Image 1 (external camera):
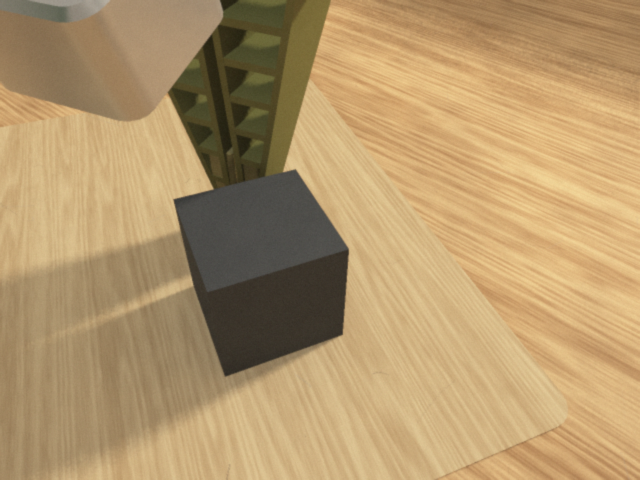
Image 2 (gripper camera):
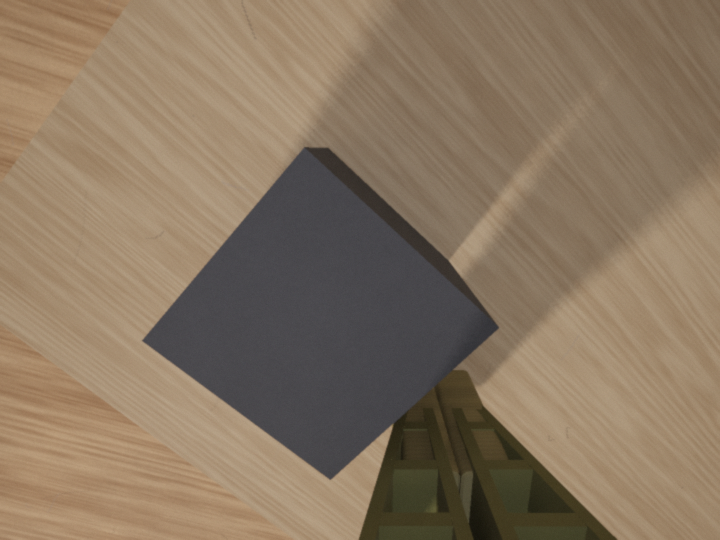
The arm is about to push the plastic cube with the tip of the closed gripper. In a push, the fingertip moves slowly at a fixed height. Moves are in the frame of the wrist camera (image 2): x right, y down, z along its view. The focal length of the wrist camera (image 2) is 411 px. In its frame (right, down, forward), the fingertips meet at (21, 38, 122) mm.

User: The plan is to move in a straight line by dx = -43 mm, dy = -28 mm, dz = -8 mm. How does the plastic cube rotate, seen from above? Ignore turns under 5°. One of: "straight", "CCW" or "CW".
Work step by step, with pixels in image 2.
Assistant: The push goes from (429, 397) to (280, 306).
In image 2, it goes mostly left.
The center of mass is at (329, 291). Projected to the push's height, it's at (334, 271).
The push's line passes below the center of mass.
Pushing left, below the center of mass, turns it clockwise.
Answer: CW

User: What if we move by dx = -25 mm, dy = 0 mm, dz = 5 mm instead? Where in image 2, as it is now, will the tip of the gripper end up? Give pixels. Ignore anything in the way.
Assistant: (346, 392)
